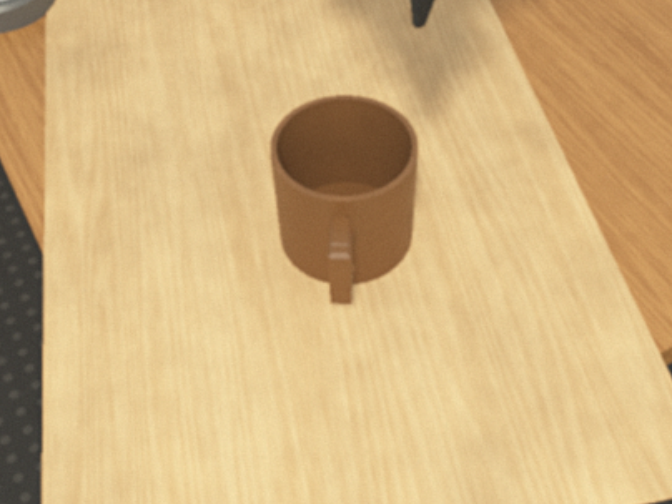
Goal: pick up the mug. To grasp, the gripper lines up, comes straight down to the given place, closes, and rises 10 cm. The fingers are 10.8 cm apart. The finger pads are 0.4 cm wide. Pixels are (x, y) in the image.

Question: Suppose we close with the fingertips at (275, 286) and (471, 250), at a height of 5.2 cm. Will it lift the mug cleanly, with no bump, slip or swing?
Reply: No
